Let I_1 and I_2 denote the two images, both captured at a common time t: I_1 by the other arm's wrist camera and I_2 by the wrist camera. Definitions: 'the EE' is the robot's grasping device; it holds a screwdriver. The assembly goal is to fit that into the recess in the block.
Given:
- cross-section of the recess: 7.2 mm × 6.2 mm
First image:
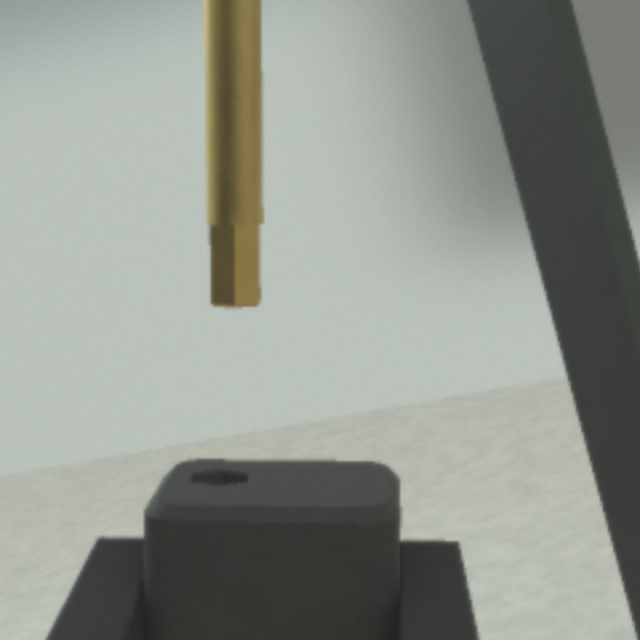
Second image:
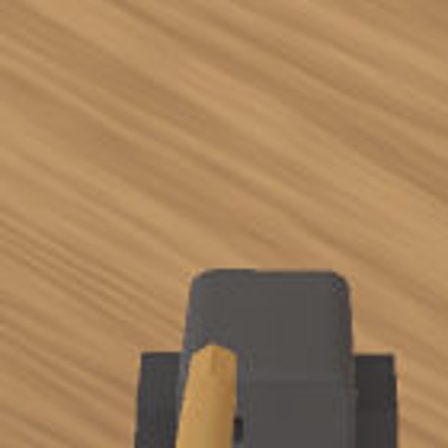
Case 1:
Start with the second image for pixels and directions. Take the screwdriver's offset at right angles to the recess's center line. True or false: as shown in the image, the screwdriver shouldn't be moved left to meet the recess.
True
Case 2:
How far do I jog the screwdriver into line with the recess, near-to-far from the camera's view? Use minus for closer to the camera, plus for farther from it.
+19.5 mm
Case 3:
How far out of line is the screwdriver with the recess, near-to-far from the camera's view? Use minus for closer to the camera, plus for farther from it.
-19.5 mm
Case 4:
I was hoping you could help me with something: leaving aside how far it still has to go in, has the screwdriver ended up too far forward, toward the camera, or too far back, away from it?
forward
